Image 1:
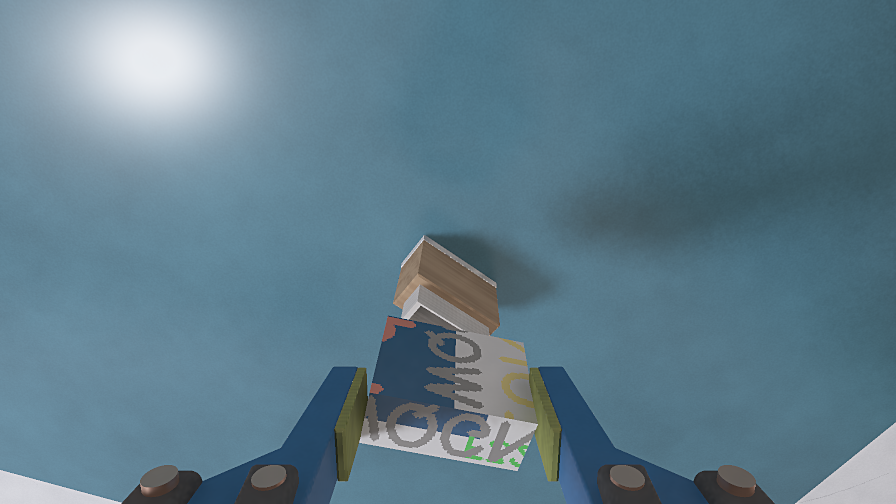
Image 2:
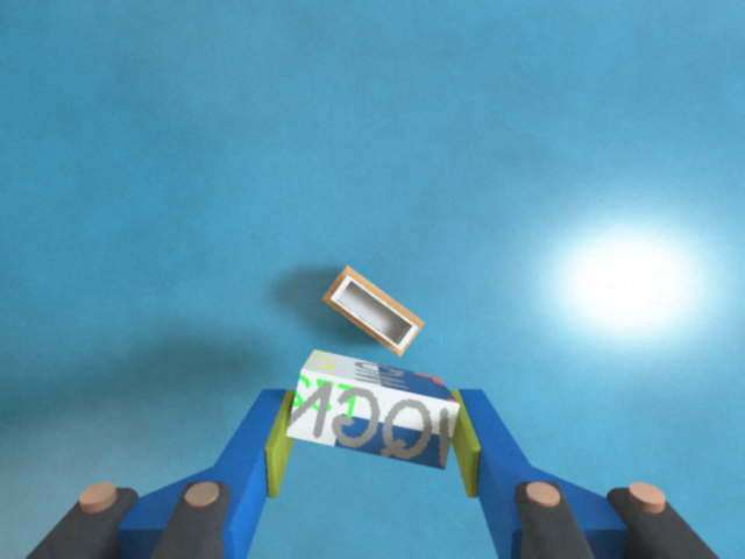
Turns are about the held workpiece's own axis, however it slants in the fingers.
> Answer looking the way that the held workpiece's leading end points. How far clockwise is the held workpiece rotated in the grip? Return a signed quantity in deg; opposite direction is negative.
13
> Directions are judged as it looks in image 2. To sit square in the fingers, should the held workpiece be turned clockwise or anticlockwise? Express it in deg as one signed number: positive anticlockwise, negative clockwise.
13
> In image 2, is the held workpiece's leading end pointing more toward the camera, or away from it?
Away
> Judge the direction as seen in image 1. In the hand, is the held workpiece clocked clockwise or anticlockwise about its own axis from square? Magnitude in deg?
13° clockwise
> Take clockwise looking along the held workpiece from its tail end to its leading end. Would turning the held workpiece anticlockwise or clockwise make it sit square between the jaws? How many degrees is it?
13° anticlockwise
